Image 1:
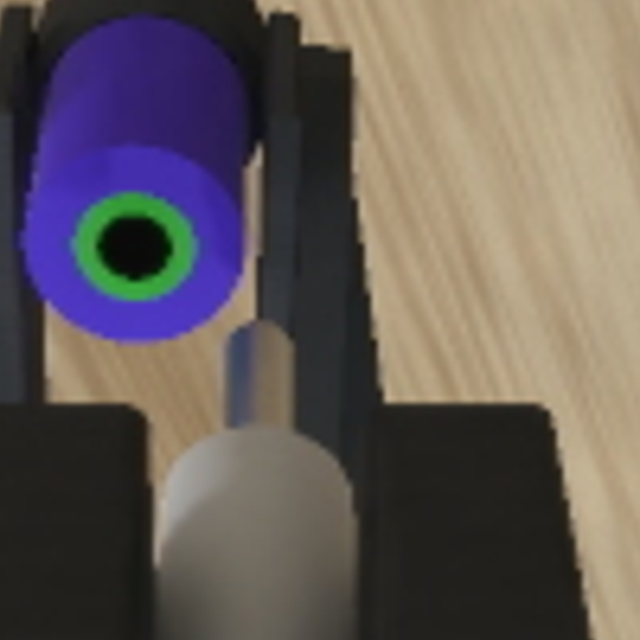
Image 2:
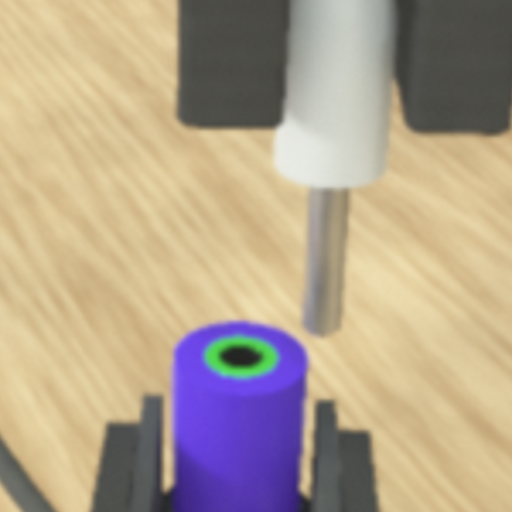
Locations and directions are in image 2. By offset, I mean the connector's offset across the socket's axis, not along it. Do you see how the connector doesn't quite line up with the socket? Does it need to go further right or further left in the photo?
It needs to go further left.
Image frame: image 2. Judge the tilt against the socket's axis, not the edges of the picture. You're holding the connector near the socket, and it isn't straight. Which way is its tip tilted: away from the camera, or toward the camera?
toward
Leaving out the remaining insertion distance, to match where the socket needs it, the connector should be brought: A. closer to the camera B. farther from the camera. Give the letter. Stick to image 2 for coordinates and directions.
B
